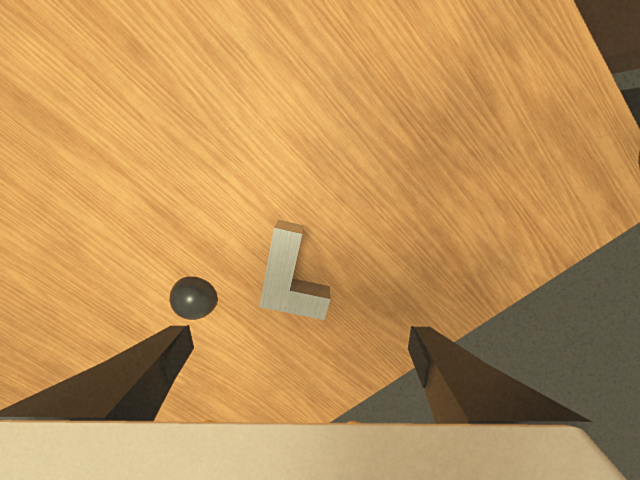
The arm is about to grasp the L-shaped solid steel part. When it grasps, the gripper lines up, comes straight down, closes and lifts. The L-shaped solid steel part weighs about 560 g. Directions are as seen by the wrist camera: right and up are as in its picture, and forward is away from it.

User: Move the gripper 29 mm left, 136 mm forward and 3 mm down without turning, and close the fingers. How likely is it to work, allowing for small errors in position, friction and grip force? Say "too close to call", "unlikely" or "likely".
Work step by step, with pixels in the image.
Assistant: Open fingertips: [229, 287] and [329, 288]
Their height above the table: 26 mm
Way in: clear.
Between the pads: nothing. They close 2 mm short of it.
Answer: unlikely

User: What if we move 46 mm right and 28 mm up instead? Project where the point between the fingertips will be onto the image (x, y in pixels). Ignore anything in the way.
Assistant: [408, 271]

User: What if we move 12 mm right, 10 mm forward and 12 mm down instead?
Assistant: [326, 355]
